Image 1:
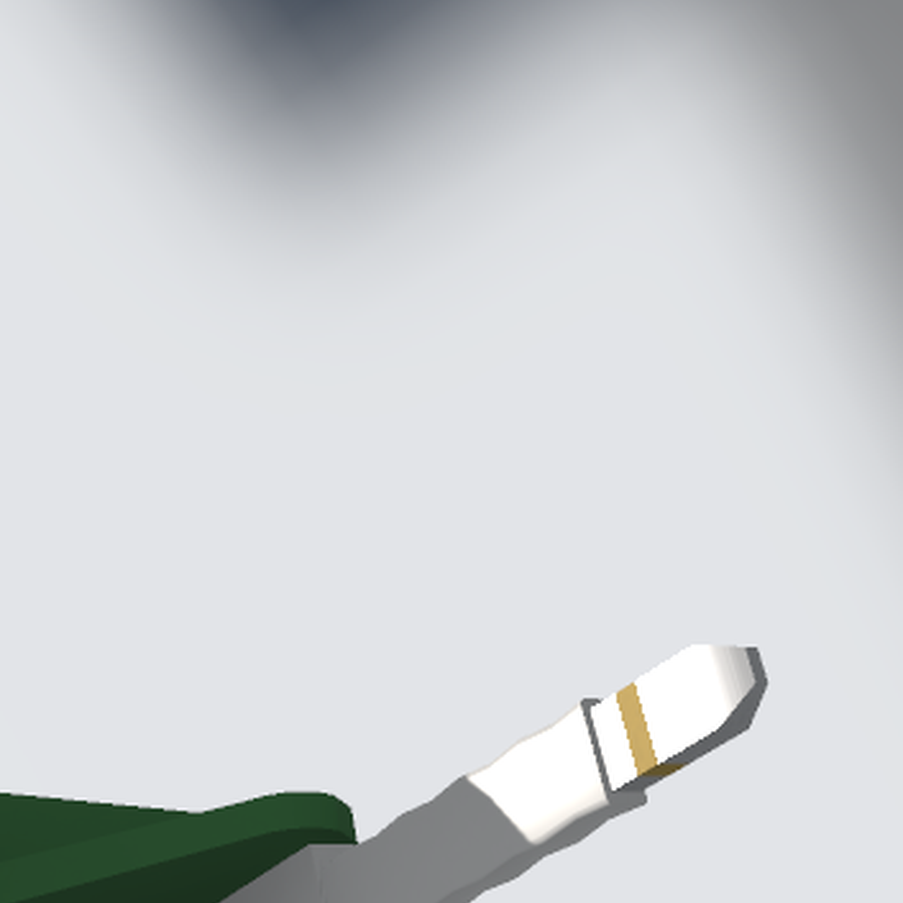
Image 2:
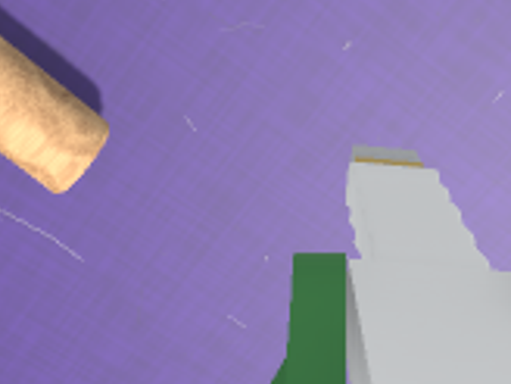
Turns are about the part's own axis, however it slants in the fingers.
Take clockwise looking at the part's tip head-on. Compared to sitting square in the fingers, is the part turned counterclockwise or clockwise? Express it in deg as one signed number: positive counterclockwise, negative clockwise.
6

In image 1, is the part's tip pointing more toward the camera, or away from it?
toward
